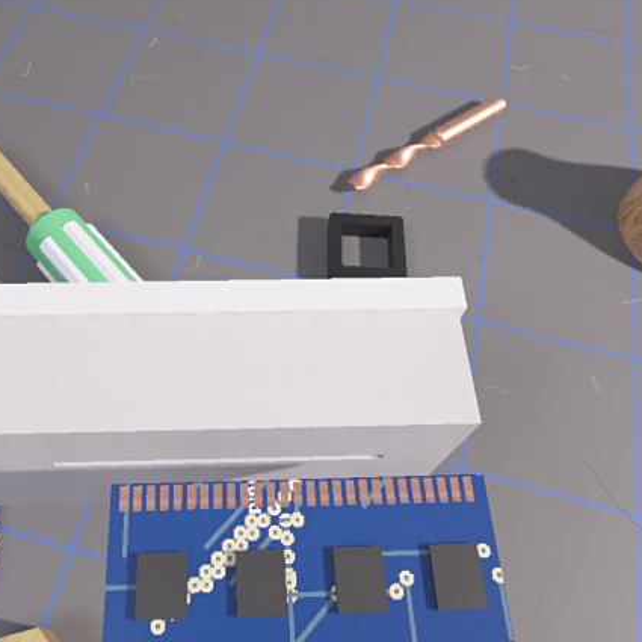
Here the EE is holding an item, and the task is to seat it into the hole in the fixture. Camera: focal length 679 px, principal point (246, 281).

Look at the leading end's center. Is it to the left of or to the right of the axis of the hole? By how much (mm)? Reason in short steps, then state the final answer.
Leading end at (298, 479), hole at (220, 460)
Gap along the axis ≈ 6.9 mm
Pushed straight in, it lands at (295, 435)
Its miss has a component of 76.0 px to the right
Scale that way ≈ 6.0 px/mm
Offset = 76.0 / 6.0 = 12.7 mm
=> right, 12.7 mm
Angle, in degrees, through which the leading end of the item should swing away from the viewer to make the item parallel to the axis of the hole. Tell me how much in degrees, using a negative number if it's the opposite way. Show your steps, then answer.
If it were straight, the item would be seen about 77° from end-on
It's seen about 79° from end-on
Its tail end leans 79 - 77 = 2° away from the viewer, so its leading end points toward the viewer
=> +2
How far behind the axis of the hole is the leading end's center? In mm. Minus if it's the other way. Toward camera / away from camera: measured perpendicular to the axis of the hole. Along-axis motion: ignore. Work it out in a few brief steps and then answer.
Leading end at (298, 479), hole at (220, 460)
Gap along the axis ≈ 6.9 mm
Pushed straight in, it lands at (295, 435)
Its miss has a component of 22.5 px toward the viewer
Scale that way ≈ 1.69 px/mm
Offset = 22.5 / 1.69 = 13.3 mm
=> -13.3
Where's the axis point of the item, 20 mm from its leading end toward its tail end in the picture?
(308, 626)
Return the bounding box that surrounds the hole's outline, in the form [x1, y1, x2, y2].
[53, 454, 384, 466]
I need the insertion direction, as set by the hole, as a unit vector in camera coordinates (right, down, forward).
[-0.03, -0.87, 0.50]
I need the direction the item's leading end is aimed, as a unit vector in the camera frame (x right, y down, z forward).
[-0.03, -0.89, 0.46]
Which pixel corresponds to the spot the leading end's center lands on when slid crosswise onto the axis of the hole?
(220, 501)
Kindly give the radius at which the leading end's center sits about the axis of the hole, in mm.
18.4 mm
